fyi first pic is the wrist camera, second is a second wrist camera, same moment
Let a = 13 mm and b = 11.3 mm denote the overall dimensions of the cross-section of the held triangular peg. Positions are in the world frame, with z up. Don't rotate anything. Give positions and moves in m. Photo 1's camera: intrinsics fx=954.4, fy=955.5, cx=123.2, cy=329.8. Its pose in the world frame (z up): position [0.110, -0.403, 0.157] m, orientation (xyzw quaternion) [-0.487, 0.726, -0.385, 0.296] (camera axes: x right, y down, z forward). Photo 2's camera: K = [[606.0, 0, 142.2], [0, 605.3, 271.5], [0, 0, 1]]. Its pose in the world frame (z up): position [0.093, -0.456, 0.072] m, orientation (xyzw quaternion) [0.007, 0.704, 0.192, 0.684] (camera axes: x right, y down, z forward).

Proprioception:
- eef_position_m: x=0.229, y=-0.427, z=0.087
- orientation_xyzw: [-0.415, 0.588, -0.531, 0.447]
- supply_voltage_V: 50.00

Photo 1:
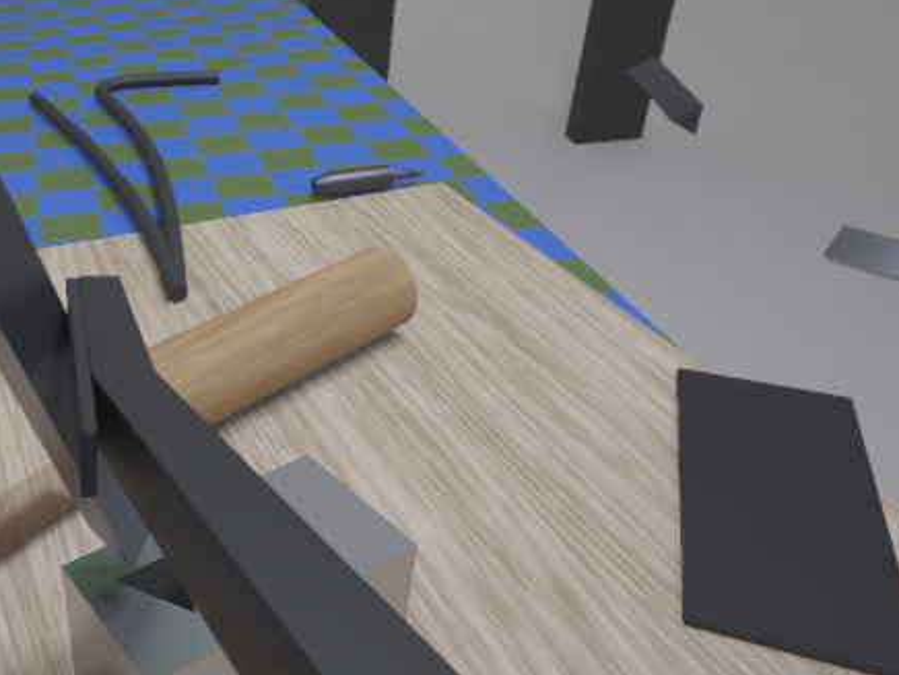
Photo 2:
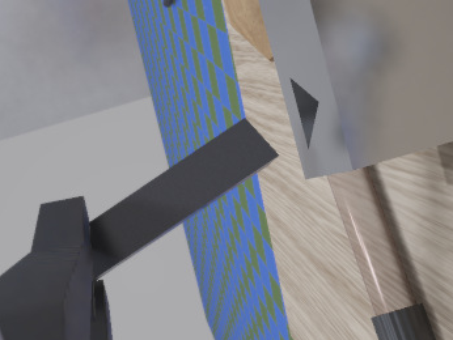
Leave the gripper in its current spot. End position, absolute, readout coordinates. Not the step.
x=0.229, y=-0.427, z=0.087
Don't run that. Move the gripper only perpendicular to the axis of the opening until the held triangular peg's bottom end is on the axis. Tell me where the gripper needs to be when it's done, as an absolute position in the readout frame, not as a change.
x=0.225, y=-0.432, z=0.087
